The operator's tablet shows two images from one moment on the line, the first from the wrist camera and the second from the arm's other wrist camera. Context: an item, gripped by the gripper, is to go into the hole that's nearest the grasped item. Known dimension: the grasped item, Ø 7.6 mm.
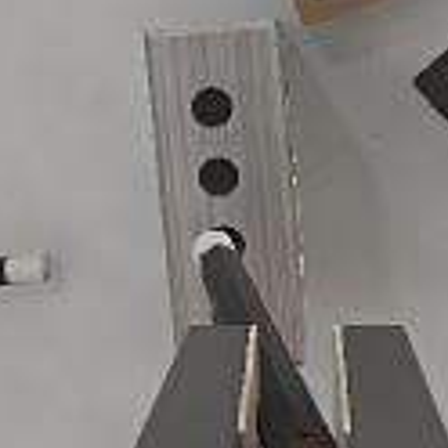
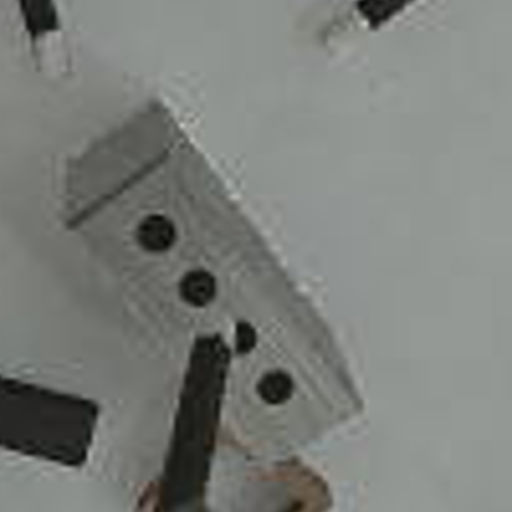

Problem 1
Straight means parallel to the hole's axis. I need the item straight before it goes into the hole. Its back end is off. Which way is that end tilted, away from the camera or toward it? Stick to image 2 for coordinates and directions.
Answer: Away from the camera.

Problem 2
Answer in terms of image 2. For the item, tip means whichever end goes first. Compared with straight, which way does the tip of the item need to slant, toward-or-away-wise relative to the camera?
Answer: Away from the camera

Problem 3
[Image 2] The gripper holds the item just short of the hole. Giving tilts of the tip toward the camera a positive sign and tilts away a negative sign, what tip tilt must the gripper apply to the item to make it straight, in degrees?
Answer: -2°

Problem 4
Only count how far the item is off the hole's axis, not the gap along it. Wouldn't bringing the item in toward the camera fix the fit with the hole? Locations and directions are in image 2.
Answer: Yes

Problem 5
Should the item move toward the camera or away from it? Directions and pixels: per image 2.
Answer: toward

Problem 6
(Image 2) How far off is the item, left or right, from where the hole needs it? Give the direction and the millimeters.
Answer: 1.9 mm right

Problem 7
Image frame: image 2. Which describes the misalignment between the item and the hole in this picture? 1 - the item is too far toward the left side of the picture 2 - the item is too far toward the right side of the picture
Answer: 2

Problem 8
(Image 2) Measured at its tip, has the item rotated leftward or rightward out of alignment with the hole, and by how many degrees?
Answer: Rightward, 11°
